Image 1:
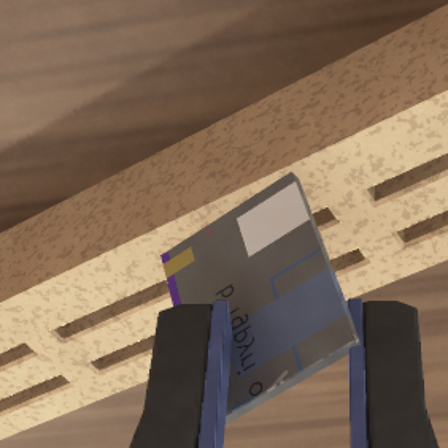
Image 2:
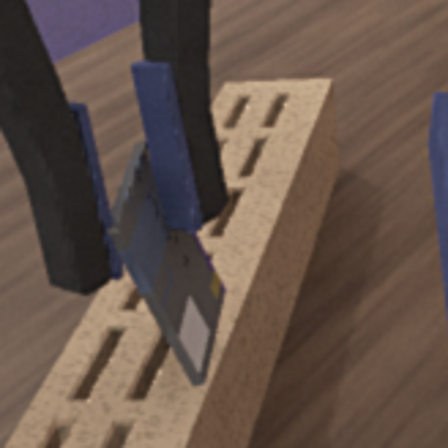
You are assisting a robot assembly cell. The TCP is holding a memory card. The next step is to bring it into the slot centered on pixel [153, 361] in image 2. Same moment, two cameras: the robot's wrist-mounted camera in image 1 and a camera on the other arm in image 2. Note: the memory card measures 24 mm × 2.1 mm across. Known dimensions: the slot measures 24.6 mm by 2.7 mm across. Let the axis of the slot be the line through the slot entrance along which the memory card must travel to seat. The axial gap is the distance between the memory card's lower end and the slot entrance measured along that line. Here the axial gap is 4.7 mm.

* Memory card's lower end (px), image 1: (228, 216)
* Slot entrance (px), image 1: (265, 244)
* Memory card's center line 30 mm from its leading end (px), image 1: (277, 376)
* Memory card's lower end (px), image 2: (211, 337)
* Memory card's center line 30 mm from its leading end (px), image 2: (131, 193)
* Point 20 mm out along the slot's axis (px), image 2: (138, 251)
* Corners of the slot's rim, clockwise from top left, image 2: (163, 326), (177, 326), (143, 399), (127, 399)
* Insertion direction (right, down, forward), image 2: [0.10, 0.94, 0.34]
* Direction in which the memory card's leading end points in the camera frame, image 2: [0.39, 0.80, 0.45]
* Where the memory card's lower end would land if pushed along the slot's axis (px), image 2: (214, 363)
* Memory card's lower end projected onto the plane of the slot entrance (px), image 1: (231, 197)

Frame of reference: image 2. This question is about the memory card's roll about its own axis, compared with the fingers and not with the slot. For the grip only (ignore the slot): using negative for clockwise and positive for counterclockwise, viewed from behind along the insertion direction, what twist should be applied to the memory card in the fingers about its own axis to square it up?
-29°

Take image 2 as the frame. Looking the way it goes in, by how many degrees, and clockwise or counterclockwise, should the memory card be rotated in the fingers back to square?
It should be rotated 29° clockwise back to square.

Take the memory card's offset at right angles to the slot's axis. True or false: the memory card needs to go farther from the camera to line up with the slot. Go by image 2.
True

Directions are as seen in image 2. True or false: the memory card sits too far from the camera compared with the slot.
False

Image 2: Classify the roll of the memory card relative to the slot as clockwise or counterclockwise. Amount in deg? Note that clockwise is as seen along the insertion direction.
0°

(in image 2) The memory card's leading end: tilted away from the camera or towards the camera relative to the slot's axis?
Away

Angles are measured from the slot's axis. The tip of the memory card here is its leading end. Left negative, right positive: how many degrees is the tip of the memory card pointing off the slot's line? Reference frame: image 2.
18°

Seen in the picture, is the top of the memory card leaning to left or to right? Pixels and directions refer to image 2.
left

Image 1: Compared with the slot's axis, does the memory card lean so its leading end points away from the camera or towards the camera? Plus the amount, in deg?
Towards, 4°

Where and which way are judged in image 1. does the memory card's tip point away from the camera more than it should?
no
